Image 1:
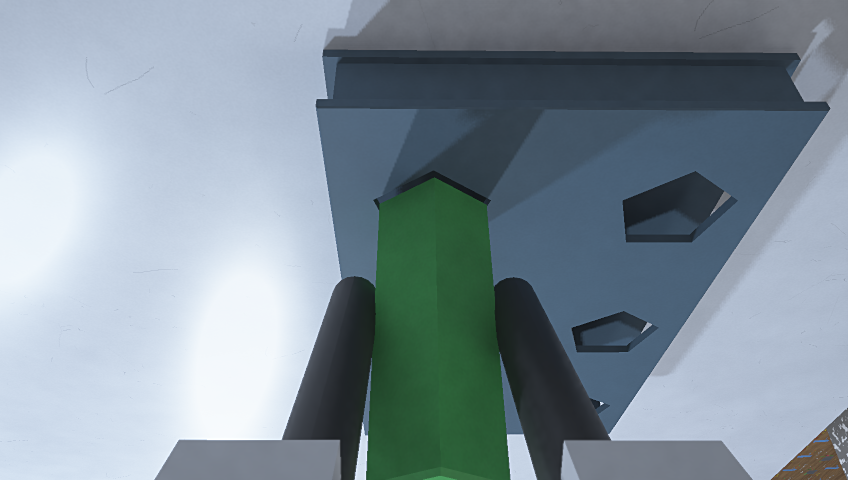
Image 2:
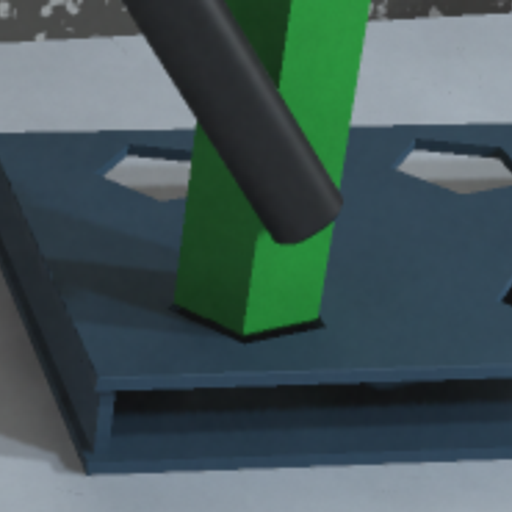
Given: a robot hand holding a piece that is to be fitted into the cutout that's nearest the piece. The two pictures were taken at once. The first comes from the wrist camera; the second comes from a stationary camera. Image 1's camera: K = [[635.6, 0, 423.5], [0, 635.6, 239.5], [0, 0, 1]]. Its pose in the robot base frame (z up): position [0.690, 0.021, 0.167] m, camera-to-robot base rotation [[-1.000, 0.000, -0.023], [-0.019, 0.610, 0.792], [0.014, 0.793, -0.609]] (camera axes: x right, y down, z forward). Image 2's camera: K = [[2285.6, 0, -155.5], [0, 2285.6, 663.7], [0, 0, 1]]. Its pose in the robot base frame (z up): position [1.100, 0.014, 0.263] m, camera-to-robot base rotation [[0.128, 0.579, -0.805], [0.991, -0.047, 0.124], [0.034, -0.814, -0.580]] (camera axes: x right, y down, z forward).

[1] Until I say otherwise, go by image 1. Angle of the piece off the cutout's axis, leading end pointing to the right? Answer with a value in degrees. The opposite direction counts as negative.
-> 0
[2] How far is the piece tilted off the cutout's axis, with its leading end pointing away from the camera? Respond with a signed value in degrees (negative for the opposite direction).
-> 0
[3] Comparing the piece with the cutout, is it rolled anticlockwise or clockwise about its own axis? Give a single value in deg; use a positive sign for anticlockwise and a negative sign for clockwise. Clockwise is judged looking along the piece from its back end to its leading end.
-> 0
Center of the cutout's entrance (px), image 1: [431, 212]
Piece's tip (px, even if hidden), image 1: [432, 212]
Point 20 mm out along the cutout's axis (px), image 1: [433, 270]
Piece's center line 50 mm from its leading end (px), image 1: [435, 374]
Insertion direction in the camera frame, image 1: [-0.01, -0.79, 0.61]
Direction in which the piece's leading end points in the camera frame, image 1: [-0.01, -0.79, 0.61]
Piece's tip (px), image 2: [245, 305]
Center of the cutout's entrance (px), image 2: [247, 306]
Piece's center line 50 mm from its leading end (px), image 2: [279, 74]
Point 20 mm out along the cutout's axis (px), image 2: [261, 217]
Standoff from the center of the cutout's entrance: 0.3 mm
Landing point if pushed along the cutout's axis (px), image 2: [245, 306]
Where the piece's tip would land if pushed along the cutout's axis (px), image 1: [432, 211]
